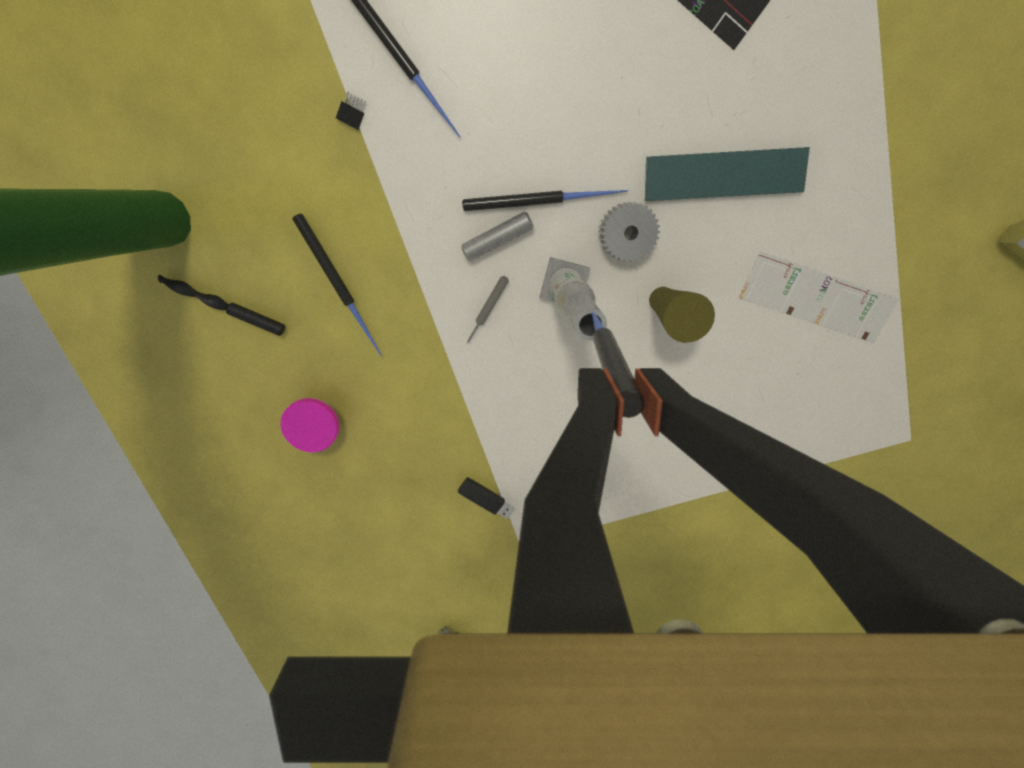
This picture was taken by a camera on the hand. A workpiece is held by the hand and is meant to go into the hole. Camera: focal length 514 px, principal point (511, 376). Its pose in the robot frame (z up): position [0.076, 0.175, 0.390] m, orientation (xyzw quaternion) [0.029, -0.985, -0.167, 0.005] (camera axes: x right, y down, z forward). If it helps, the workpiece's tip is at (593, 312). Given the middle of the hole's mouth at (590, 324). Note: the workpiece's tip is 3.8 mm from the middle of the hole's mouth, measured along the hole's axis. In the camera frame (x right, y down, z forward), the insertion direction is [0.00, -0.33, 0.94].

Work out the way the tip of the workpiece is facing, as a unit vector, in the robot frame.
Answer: [-0.06, -0.01, -1.00]
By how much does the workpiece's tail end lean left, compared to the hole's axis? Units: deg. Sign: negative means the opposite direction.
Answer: 4
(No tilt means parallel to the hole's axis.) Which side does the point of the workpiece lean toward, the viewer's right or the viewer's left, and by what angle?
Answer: The viewer's right, 4°
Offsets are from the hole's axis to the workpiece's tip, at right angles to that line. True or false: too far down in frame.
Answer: False
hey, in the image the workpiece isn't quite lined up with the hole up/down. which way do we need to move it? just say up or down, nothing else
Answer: down
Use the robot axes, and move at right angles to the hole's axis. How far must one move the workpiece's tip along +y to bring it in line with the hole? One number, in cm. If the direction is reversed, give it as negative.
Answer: 0.73
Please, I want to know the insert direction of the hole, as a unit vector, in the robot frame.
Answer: [0.00, 0.00, -1.00]
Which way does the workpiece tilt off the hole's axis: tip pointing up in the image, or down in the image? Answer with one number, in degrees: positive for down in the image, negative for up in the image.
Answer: 0
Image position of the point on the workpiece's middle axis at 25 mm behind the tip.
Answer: (597, 324)
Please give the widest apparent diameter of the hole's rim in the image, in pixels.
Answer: 23
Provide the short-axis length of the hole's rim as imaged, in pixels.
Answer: 22
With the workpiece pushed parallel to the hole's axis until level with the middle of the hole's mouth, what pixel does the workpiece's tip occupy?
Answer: (592, 310)
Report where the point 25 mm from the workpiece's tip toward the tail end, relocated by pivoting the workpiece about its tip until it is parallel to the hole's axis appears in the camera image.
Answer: (601, 324)
